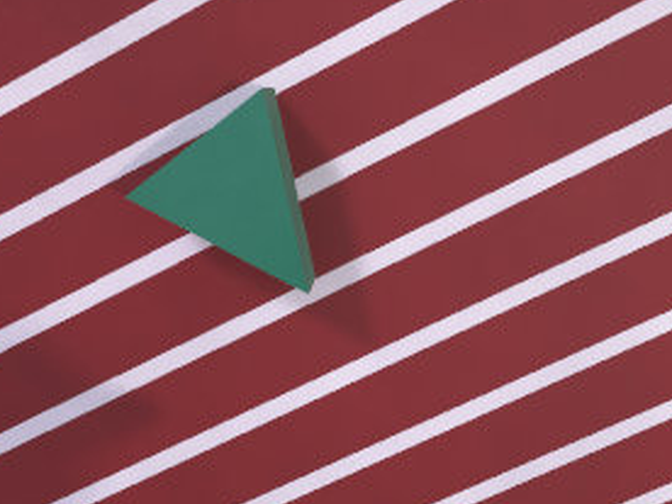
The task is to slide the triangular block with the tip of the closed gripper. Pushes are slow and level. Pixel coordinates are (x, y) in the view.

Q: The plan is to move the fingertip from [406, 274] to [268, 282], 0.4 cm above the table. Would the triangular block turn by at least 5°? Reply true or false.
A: true
